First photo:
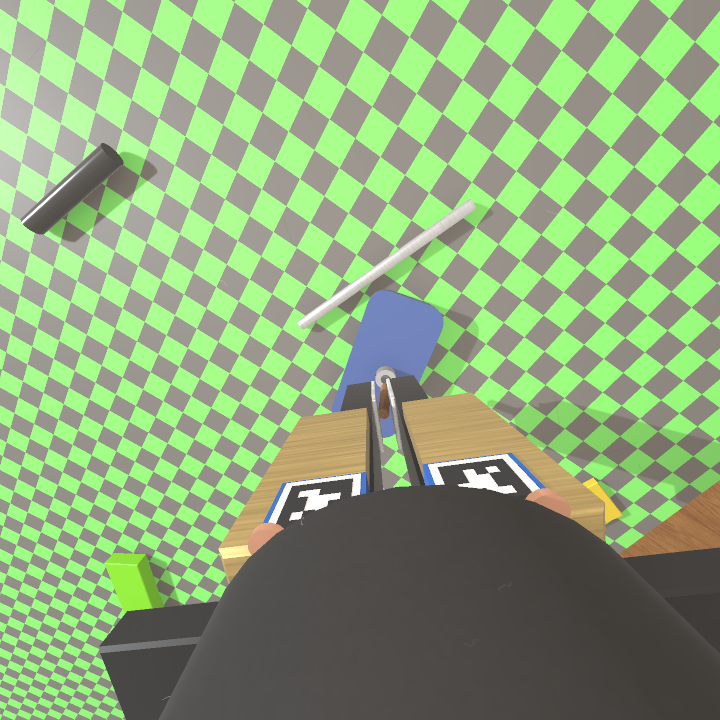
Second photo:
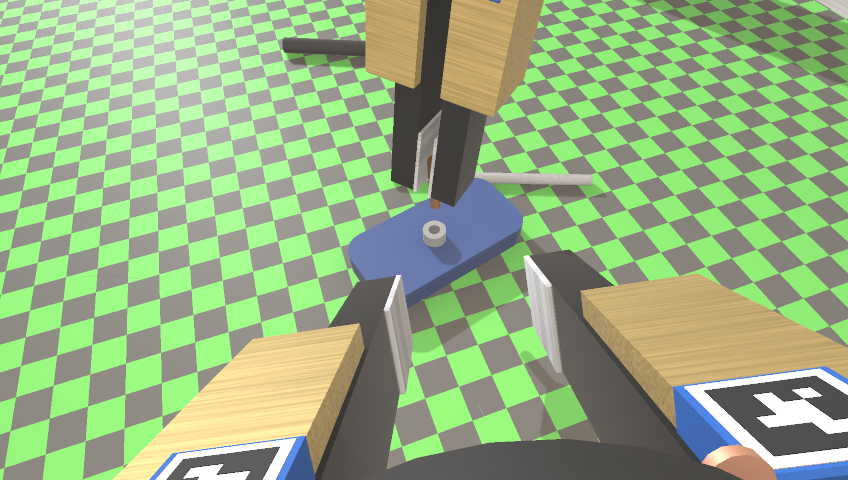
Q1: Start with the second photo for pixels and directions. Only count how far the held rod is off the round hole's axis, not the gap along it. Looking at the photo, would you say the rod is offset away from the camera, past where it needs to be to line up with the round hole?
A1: Yes

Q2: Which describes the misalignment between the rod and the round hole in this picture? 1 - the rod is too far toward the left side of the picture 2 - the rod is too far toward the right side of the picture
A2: 2

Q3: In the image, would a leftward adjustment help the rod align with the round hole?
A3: Yes
